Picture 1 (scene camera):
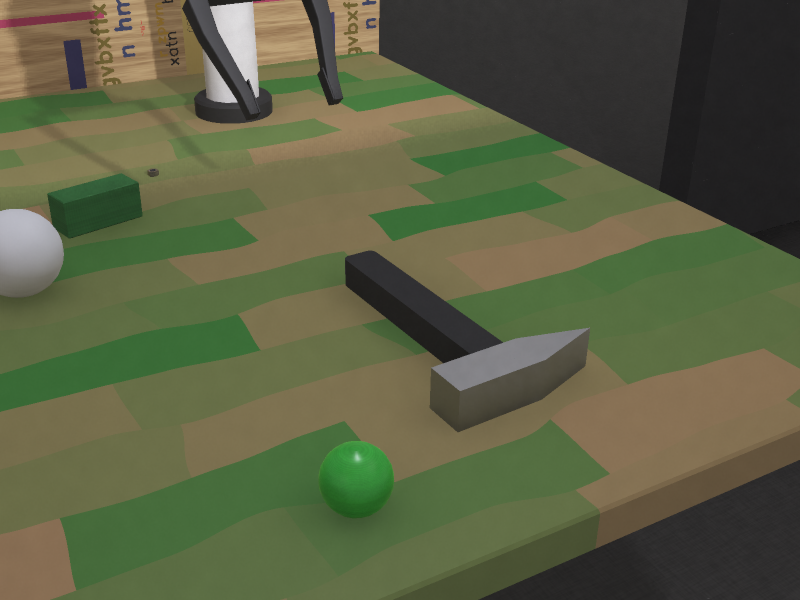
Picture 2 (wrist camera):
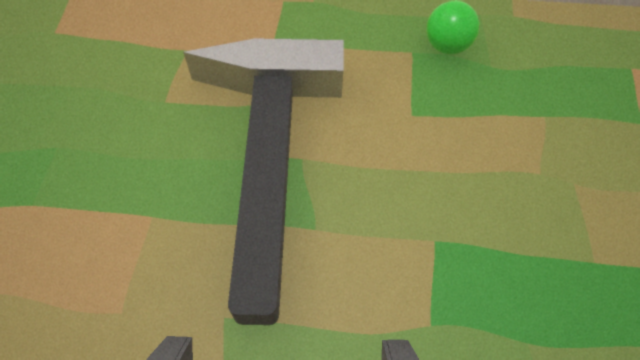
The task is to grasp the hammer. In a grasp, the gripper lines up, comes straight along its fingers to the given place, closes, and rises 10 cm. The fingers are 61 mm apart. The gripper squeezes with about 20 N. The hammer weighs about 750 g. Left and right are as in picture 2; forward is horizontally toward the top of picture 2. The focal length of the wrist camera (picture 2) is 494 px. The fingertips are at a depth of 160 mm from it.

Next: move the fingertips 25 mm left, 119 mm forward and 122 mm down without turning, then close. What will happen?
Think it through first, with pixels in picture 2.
Open fingertips: (218, 202) and (311, 204)
Their height above the table: 11 mm
Way in: clear.
The fingers overlap it by 21 mm from their tips.
Width at the pads: 27 mm
Once gripped, the pads press on it head-on.
Weight: about 750 g
Center of mass: (279, 77)
That's more twist than the pads can resist.
Answer: It swings in the fingers, since they grip too far from its center of mass.

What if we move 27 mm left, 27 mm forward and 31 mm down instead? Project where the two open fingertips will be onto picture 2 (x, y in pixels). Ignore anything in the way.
(150, 297) and (300, 300)
